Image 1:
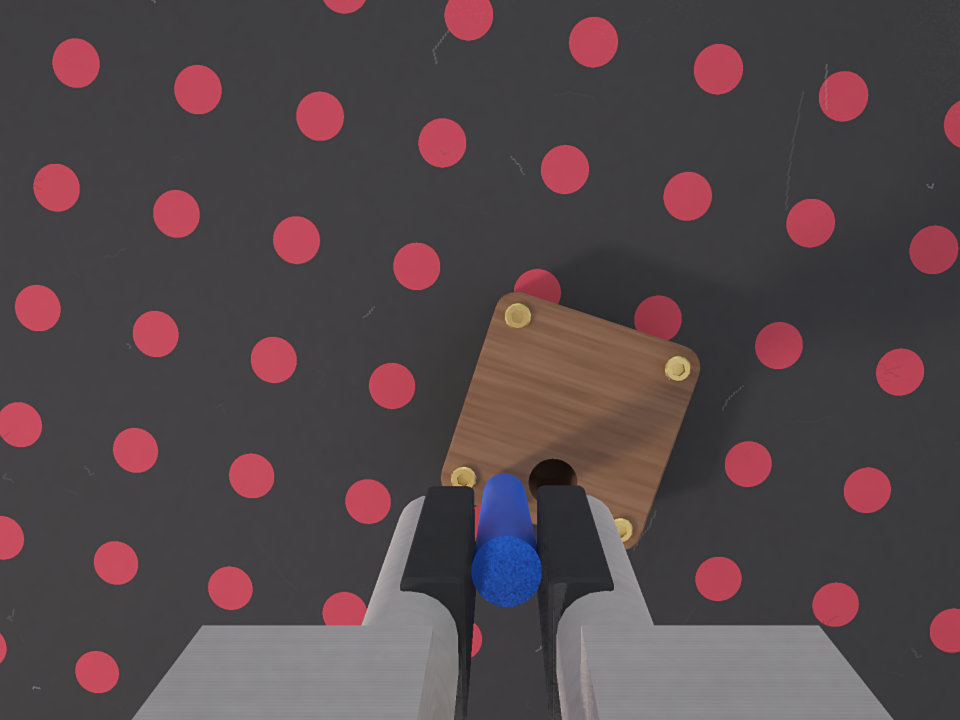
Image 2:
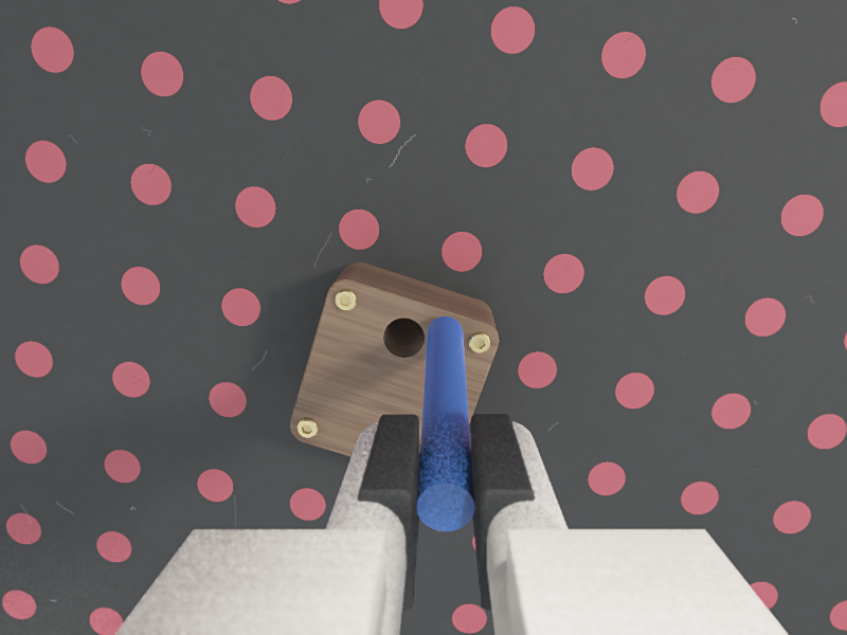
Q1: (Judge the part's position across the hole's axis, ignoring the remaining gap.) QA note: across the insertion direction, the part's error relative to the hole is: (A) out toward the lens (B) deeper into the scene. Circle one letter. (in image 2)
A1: A

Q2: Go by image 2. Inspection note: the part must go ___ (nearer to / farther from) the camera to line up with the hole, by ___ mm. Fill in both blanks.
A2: Farther from, 3.4 mm

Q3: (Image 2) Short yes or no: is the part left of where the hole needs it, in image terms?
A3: No

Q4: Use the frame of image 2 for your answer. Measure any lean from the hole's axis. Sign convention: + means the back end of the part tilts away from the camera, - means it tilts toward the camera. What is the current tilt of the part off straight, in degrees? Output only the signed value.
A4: +7

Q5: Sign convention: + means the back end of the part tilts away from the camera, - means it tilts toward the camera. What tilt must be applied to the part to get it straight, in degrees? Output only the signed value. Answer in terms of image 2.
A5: -7

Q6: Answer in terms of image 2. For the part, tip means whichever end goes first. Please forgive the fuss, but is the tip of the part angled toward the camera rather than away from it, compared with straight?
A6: Yes
